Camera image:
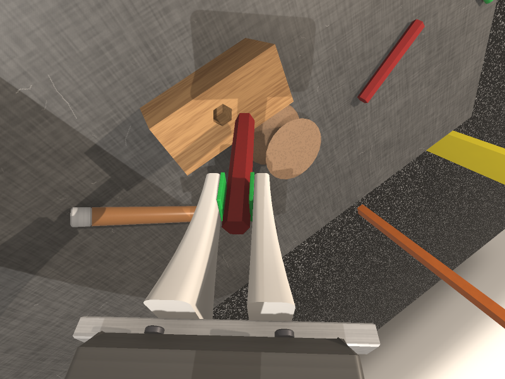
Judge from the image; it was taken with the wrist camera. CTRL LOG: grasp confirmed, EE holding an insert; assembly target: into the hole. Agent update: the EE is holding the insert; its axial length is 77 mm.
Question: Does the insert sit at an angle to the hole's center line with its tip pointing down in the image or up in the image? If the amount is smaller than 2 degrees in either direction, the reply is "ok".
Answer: up
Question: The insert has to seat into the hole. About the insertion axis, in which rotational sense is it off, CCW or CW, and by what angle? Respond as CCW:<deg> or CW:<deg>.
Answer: CW:20
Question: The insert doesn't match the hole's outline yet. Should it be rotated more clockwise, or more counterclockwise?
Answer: It should be rotated more counterclockwise.
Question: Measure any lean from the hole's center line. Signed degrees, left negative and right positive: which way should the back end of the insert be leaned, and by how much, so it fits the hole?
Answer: +27°
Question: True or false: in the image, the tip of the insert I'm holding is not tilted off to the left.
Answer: True
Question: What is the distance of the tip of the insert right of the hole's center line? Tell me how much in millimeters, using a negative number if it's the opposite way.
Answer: +11
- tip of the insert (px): [244, 120]
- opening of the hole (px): [222, 115]
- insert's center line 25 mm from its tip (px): [242, 147]
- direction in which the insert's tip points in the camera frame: [0.03, -0.76, 0.65]
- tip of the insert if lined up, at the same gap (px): [228, 119]
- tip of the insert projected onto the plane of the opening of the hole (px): [239, 115]
